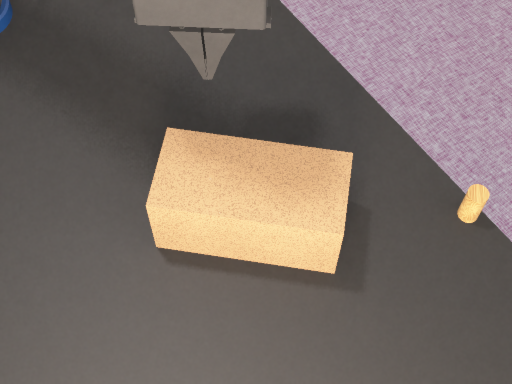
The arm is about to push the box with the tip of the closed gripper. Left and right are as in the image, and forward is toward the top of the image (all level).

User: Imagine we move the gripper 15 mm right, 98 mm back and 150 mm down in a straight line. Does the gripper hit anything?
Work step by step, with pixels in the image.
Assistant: Path of the gripper's tip: [208, 74] to [226, 235]
Height above the table: 163 mm to 13 mm
After 85 mm, a finger hits the box at [217, 149].
Answer: Yes.
